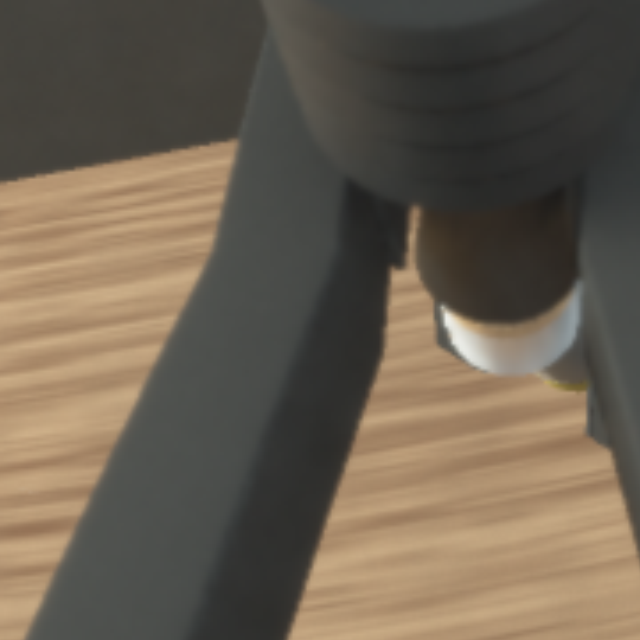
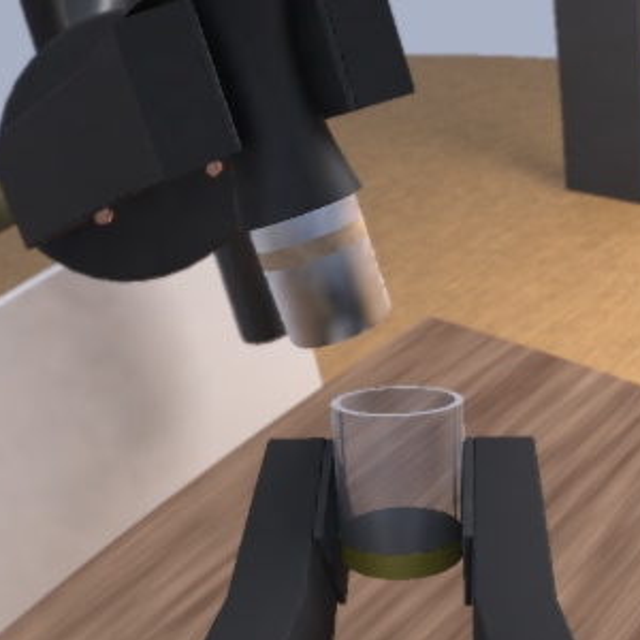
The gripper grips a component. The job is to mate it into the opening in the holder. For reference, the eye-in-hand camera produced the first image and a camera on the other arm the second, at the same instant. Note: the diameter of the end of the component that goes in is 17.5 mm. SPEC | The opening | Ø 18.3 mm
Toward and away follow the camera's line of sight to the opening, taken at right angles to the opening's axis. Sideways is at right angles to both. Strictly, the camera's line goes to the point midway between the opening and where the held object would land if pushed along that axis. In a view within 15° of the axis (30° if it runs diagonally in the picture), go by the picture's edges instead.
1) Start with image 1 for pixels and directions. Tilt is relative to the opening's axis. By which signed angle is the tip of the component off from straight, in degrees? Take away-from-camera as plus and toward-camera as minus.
+12°
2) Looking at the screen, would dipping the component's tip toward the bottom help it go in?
No
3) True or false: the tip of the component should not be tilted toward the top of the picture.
False
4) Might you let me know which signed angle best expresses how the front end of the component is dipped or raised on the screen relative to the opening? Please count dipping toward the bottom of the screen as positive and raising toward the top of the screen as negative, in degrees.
+15°
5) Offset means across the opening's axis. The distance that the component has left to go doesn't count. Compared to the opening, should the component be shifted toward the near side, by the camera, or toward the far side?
Toward the far side, 10.9 mm.
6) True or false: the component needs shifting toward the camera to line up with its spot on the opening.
False
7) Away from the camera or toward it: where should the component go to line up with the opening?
Away from it
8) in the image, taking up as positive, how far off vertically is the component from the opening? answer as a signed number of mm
-5.3 mm
